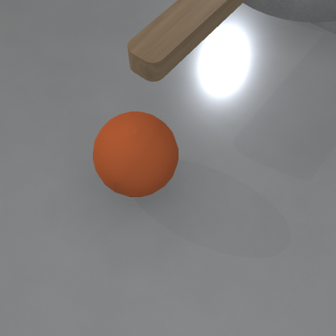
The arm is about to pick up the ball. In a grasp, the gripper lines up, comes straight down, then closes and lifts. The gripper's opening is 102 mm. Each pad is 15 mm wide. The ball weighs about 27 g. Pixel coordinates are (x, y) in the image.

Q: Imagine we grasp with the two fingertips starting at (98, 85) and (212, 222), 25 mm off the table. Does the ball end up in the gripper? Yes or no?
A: Yes
